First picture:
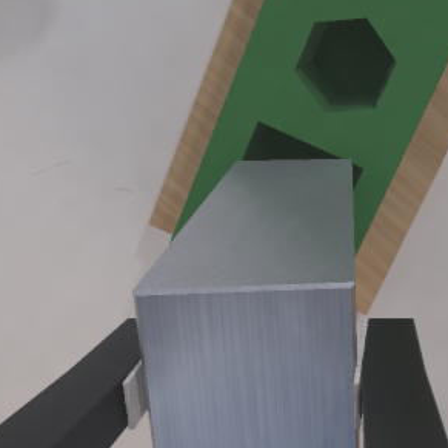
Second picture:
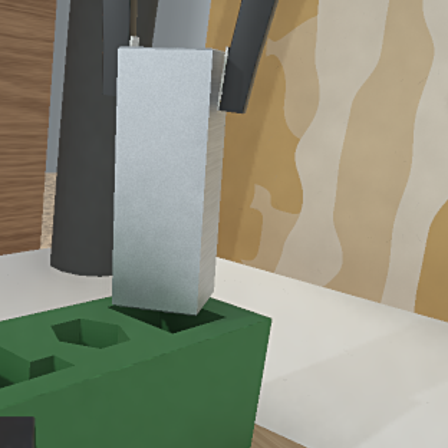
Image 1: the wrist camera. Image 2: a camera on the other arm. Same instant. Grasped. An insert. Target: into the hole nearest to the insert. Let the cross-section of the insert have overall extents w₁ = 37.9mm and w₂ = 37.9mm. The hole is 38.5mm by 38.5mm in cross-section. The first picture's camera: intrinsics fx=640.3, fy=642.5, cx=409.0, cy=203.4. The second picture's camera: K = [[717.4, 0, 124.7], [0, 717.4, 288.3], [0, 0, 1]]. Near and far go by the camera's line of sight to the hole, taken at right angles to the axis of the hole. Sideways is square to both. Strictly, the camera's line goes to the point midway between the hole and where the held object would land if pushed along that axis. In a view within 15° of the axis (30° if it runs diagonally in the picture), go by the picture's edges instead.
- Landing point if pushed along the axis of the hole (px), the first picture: [299, 210]
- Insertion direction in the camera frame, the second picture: [-0.10, 0.95, 0.29]
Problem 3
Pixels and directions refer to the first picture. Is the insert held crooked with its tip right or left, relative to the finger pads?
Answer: Left
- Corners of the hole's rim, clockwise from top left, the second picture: [106, 307], [162, 293], [226, 317], [172, 333]
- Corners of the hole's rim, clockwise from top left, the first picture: [257, 120], [363, 168], [319, 264], [217, 221]
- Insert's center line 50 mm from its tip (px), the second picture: [169, 189]
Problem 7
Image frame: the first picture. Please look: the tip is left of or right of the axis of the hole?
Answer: Right
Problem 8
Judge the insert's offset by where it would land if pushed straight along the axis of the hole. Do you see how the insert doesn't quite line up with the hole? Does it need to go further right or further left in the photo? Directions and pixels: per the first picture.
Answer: It needs to go further left.
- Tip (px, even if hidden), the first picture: [297, 214]
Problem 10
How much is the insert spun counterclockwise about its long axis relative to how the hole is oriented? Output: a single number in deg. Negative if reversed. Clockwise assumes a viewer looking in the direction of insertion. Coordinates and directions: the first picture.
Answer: 25.3
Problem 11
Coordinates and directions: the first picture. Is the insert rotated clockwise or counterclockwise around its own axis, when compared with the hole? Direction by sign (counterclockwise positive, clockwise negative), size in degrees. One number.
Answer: 25.3
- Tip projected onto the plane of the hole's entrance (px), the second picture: [163, 307]
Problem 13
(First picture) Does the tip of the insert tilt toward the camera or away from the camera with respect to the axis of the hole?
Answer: Away
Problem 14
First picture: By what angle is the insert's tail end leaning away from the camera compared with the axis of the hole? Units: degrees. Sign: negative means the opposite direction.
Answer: -2.5
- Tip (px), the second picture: [164, 299]
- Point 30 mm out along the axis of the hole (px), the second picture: [174, 247]
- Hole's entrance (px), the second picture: [166, 312]
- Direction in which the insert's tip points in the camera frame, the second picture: [-0.03, 0.96, 0.28]
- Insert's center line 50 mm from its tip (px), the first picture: [283, 267]
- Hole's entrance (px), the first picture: [289, 195]
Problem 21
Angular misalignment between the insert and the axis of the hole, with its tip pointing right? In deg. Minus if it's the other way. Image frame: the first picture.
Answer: -3.2
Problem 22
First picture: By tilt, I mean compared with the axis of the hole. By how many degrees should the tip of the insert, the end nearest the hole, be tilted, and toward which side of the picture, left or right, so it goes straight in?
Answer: 3.2° to the right
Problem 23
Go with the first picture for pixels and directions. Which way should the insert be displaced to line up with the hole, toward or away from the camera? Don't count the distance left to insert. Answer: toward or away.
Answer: toward
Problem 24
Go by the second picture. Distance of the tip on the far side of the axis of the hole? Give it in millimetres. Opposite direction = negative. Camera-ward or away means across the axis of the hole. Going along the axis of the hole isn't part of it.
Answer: 6.1
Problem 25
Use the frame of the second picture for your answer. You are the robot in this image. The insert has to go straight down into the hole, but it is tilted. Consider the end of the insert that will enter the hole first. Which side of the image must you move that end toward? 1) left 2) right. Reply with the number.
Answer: 1
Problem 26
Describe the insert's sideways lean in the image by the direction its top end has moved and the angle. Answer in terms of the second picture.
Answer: Left, 4.0°
